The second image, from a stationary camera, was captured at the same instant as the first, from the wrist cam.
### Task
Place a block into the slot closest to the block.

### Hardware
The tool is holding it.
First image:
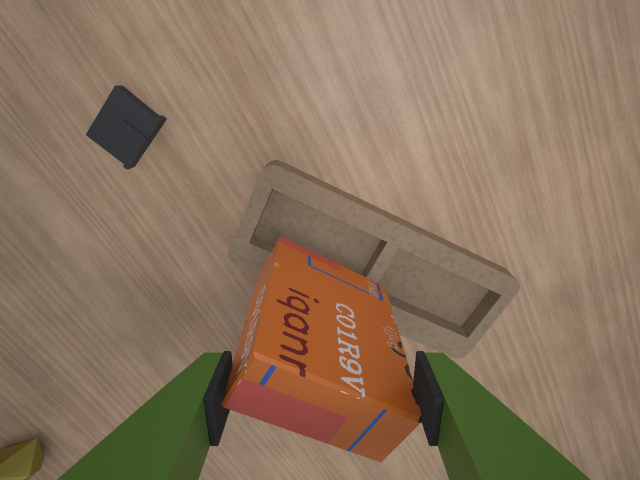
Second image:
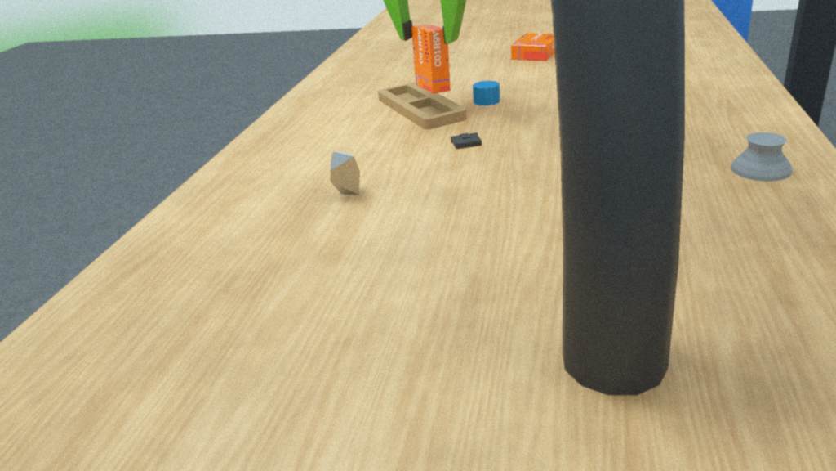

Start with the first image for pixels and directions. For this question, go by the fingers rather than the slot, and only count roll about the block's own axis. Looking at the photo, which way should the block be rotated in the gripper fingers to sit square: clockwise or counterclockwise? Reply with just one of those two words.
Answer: counterclockwise
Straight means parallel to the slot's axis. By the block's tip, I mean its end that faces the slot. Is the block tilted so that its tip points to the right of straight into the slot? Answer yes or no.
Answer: no
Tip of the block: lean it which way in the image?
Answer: Right
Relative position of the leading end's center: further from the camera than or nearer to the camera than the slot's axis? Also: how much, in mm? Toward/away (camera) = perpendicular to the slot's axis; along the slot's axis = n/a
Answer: further, 8.7 mm
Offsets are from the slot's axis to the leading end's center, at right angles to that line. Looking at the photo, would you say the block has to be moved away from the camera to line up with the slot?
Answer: No
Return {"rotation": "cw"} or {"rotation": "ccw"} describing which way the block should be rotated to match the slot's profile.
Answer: {"rotation": "ccw"}
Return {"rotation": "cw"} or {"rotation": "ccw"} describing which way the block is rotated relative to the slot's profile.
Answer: {"rotation": "cw"}
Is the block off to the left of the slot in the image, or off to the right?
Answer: It's off to the right.
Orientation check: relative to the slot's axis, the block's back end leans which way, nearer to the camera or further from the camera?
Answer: further
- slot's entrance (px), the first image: [317, 242]
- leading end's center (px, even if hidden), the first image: [322, 280]
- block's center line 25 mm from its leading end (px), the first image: [322, 321]
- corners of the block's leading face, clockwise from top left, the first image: [281, 237], [381, 286], [358, 317], [261, 273]
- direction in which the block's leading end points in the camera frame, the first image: [-0.01, -0.44, 0.90]
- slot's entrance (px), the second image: [430, 106]
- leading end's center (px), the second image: [432, 88]
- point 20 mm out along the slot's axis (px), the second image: [428, 87]
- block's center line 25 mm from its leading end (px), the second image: [431, 63]
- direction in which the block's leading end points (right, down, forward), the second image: [0.07, 0.90, 0.43]
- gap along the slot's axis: 16.0 mm
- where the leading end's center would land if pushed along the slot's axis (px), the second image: [433, 103]
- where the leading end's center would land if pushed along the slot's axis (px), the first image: [323, 261]
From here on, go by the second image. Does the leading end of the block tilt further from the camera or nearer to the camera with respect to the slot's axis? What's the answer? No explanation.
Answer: nearer
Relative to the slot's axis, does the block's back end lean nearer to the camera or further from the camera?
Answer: further
